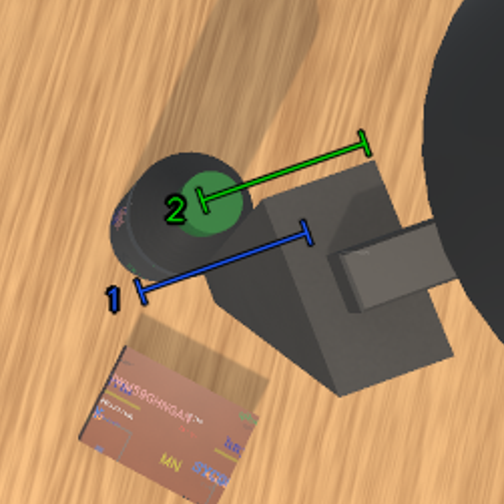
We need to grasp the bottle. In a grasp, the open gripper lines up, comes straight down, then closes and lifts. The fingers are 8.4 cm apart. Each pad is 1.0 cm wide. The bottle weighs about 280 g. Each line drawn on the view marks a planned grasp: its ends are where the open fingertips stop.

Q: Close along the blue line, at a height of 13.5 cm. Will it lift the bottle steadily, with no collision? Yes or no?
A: No
